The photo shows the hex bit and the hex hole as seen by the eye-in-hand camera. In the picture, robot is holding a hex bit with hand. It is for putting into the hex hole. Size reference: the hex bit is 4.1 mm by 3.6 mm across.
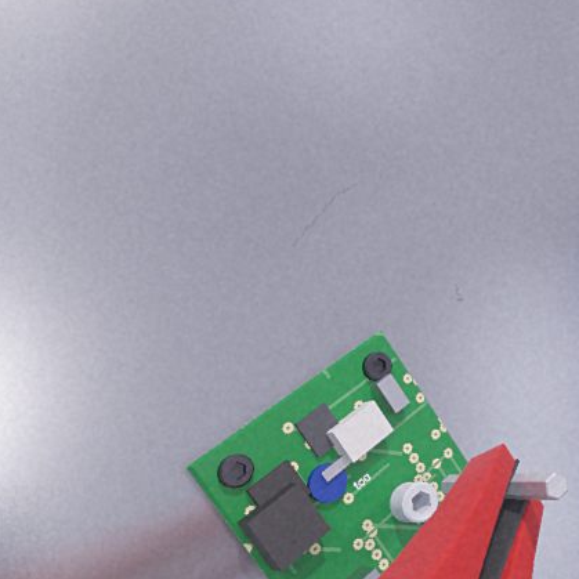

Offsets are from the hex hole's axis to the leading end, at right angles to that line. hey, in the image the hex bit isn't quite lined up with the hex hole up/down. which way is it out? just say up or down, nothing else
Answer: up

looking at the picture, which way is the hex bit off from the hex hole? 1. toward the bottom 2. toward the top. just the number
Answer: 2

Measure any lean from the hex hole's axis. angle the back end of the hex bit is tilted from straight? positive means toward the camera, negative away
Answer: +6°
